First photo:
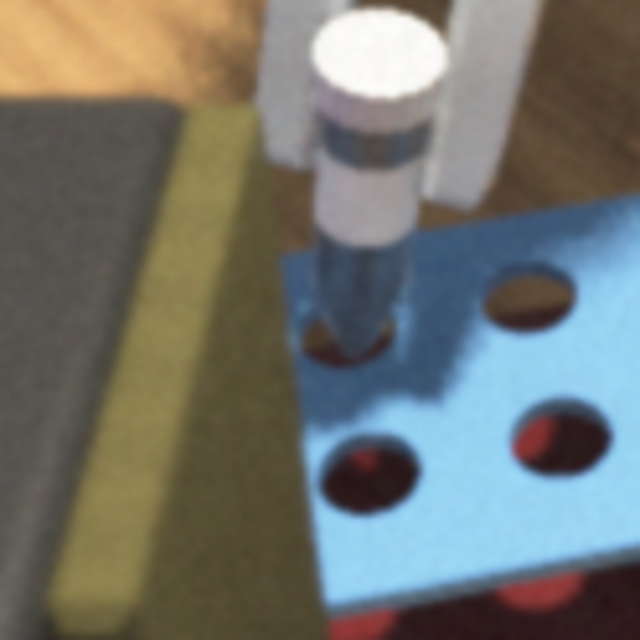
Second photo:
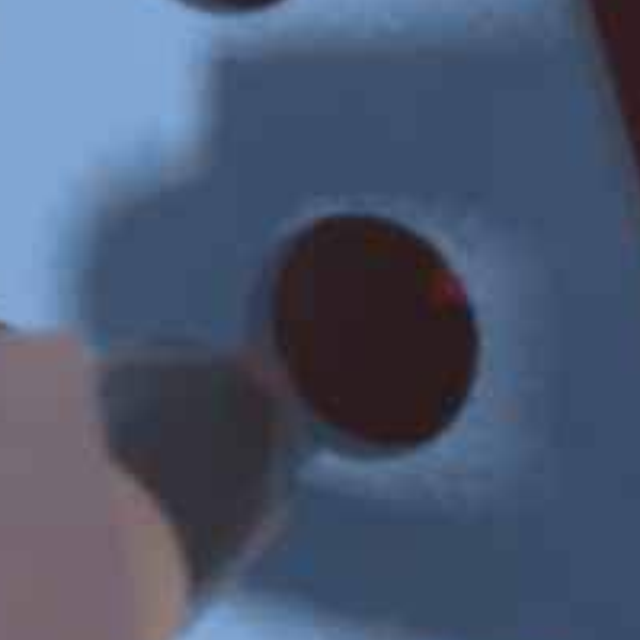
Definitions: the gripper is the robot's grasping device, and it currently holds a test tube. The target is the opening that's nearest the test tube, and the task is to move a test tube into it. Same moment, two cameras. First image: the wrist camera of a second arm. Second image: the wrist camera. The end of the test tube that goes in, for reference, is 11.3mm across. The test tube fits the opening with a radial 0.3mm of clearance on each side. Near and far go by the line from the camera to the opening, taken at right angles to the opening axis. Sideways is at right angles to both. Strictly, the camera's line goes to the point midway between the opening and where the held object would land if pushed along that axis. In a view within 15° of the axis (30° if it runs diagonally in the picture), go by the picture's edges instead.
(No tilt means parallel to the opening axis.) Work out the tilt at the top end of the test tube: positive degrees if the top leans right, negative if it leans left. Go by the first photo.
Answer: +9°
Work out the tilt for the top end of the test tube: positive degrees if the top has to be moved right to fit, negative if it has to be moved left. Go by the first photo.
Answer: -9°
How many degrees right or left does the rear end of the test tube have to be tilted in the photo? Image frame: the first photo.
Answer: 9° left.
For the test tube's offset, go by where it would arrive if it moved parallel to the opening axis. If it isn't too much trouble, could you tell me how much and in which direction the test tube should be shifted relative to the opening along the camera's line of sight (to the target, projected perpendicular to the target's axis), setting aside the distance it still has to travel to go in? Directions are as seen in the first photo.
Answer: 4.6 mm away from the camera
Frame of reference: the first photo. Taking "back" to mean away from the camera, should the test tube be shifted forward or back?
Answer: back
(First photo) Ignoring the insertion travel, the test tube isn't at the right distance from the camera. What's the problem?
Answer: It's too close to the camera.
